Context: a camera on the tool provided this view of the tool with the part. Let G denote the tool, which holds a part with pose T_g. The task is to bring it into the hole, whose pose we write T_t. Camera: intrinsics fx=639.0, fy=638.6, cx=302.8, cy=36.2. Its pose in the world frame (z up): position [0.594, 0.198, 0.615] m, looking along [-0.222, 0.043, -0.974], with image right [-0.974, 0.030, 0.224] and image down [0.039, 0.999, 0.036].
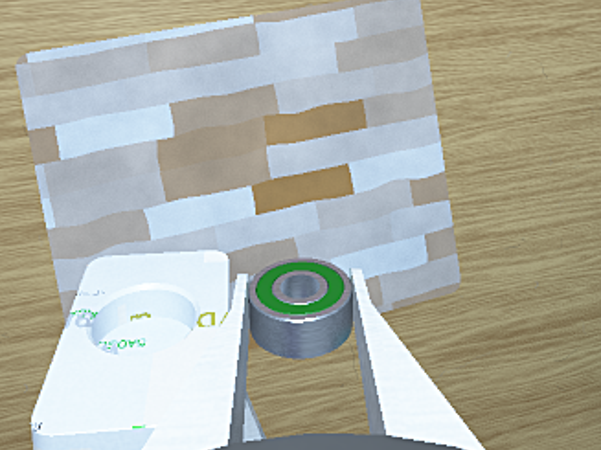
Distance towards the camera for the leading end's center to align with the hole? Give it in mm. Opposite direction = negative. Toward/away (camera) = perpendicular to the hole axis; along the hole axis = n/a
-9.5
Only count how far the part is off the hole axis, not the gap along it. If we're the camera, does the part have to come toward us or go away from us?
away from us
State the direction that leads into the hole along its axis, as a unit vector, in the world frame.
[0.00, 0.98, -0.19]
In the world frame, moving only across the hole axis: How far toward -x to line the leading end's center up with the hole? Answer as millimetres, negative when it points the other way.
-31.3
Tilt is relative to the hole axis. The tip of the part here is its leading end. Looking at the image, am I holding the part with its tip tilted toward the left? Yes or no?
No
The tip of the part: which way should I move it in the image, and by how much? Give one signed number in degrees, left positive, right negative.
3°
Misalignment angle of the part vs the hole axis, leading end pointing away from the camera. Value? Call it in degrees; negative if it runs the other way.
0
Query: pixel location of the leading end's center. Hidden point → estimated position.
[301, 322]
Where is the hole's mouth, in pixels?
[144, 316]
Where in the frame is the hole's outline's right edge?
[195, 312]
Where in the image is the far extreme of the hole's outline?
[149, 285]
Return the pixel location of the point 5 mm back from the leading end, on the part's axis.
[300, 300]
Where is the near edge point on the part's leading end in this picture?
[308, 358]
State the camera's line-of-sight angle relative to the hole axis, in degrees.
54°
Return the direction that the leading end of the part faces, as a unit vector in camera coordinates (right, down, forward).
[0.03, 0.97, 0.22]
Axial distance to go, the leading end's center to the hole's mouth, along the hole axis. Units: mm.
2.8 mm
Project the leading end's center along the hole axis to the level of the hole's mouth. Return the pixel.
[301, 334]
